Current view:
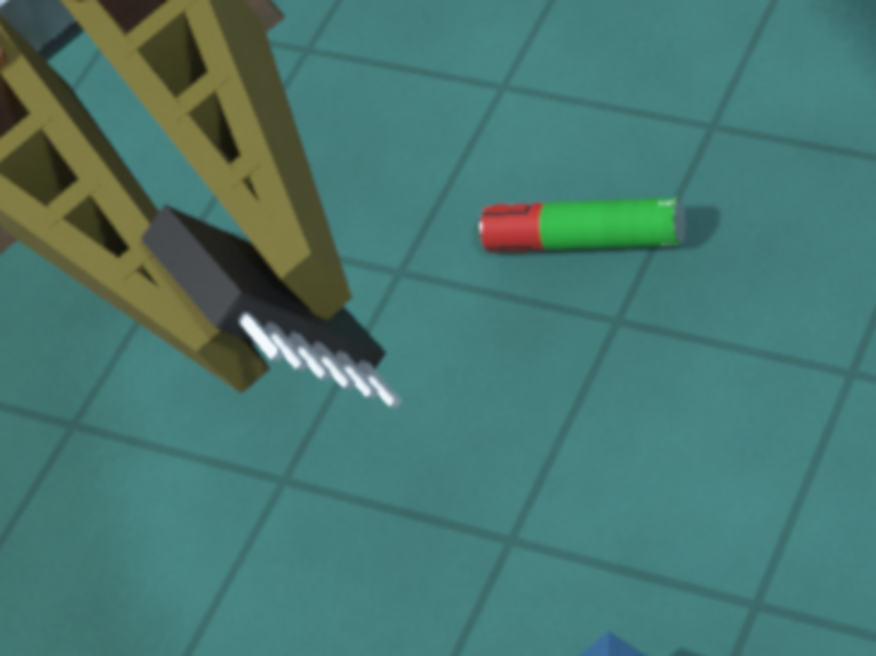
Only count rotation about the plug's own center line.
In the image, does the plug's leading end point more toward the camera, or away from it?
toward
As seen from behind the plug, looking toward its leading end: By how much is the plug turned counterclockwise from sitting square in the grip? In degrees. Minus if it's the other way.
-16.7
